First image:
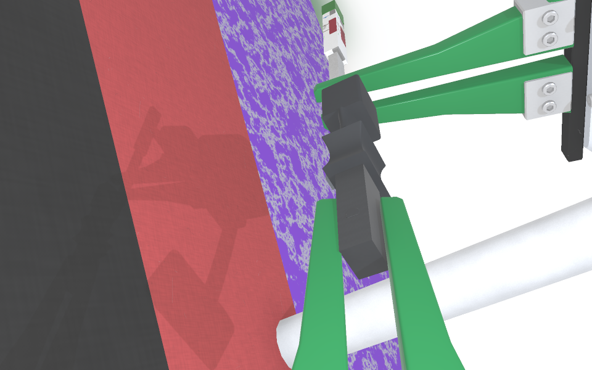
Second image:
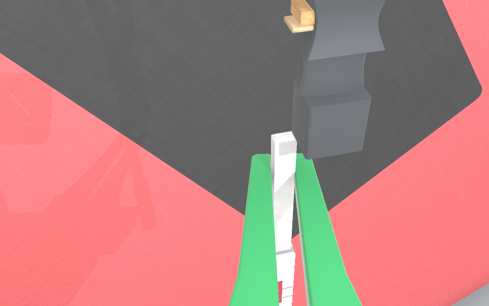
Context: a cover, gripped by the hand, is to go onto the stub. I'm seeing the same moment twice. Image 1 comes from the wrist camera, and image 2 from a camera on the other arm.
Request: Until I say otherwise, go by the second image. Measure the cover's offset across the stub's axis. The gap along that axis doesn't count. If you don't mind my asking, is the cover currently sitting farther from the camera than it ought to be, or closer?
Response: closer
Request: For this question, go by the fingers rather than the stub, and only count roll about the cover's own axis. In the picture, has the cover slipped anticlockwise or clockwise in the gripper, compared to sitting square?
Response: anticlockwise
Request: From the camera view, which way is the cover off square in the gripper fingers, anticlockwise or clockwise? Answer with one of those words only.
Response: anticlockwise
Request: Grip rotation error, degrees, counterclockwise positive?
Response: +24.9°
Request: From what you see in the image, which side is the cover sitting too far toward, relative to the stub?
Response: The right
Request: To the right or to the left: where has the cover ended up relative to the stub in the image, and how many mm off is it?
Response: To the right, 12 mm
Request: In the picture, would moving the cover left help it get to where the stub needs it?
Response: Yes
